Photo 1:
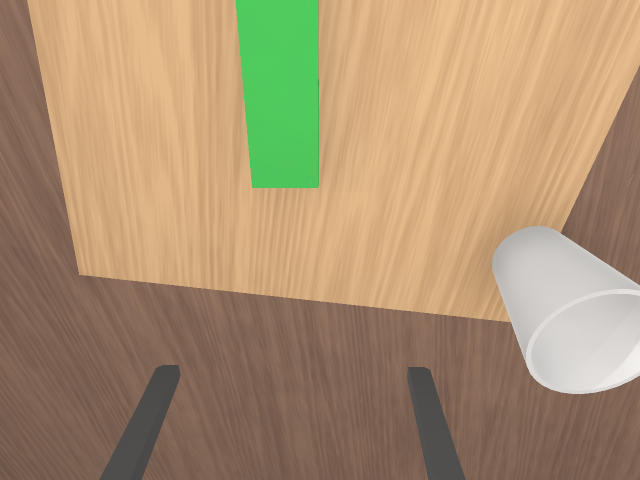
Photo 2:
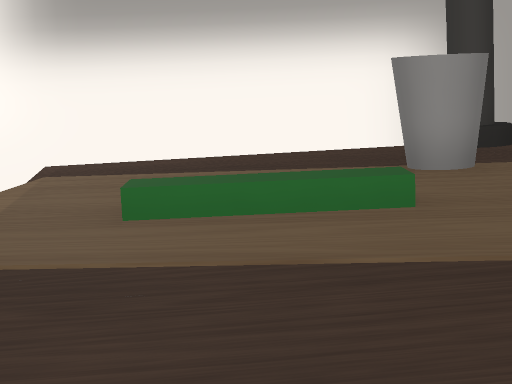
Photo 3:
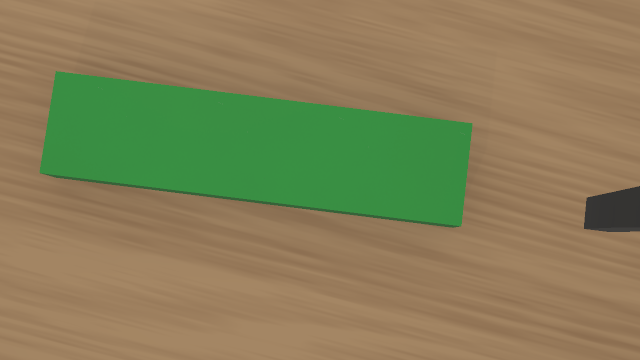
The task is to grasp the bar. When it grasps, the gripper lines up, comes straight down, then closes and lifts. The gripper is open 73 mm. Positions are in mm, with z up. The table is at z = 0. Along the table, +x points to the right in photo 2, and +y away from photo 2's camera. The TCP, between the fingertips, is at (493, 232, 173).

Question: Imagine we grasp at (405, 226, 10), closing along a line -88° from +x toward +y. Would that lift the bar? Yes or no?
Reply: Yes
